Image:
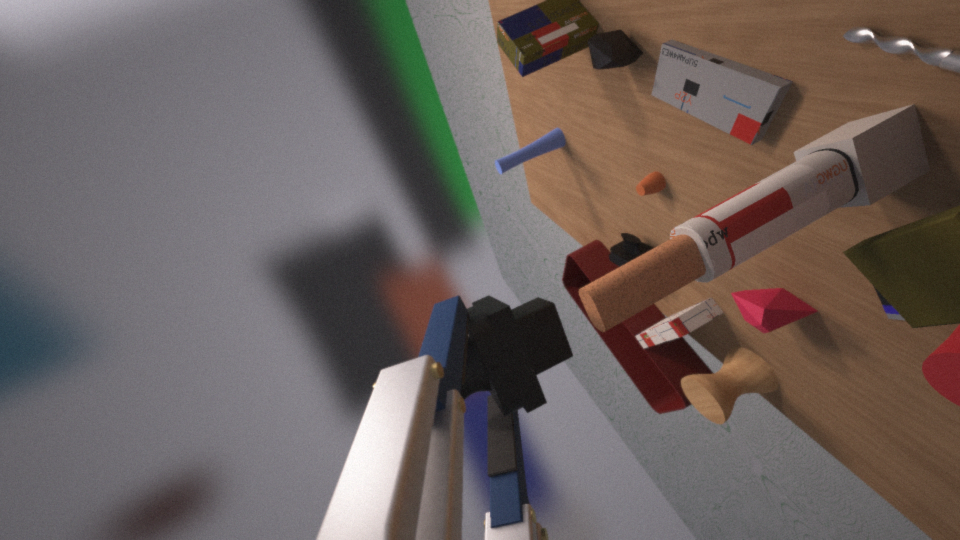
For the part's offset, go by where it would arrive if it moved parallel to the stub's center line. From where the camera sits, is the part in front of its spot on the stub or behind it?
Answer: behind
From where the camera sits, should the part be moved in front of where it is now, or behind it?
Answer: in front
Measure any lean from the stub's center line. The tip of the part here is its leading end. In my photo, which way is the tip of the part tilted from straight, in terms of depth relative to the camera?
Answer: Away from the camera
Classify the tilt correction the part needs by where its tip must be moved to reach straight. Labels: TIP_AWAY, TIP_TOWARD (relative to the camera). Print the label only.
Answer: TIP_TOWARD
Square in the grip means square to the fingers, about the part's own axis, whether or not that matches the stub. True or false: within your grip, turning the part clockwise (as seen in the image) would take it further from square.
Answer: False
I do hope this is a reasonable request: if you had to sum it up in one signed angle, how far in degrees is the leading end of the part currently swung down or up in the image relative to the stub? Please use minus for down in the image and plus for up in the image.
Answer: -3°
